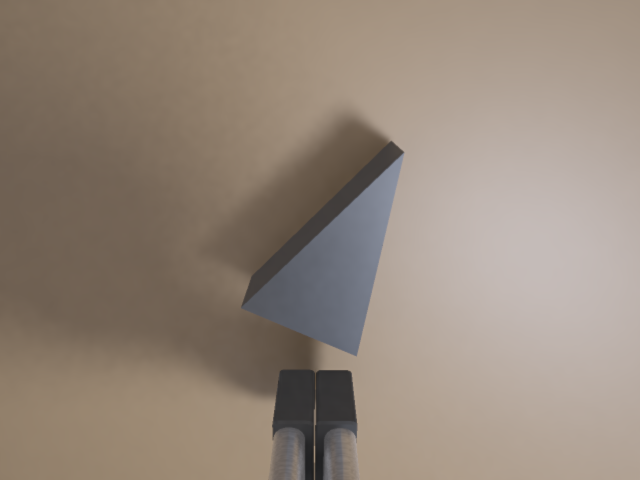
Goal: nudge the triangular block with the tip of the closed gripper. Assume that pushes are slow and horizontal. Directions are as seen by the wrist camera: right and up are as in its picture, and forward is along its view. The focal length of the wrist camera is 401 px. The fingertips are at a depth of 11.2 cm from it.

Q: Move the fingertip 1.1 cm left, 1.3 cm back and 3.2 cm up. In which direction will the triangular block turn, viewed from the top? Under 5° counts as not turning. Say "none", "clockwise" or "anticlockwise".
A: clockwise

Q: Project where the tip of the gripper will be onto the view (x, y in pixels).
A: [269, 299]

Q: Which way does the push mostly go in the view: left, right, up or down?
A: up
